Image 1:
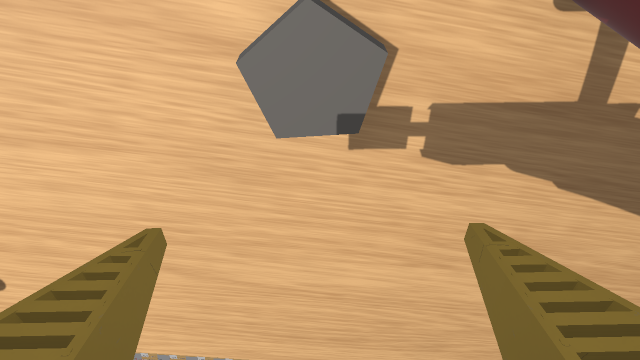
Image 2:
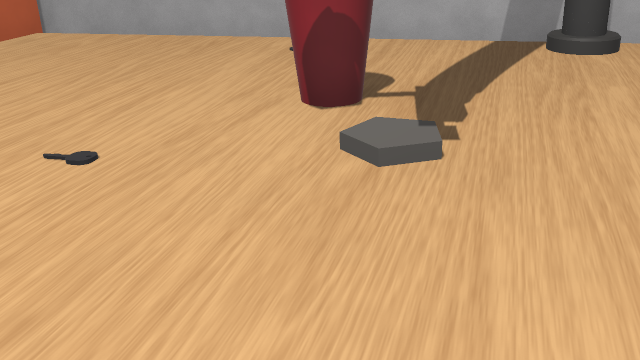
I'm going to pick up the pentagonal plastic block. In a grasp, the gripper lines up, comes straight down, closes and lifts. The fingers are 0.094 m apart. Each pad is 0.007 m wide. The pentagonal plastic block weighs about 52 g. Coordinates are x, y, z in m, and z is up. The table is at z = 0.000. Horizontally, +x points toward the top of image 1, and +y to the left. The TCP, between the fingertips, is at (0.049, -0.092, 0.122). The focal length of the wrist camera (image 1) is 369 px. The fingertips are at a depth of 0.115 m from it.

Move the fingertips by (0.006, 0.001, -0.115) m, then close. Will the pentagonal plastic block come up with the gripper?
Yes.
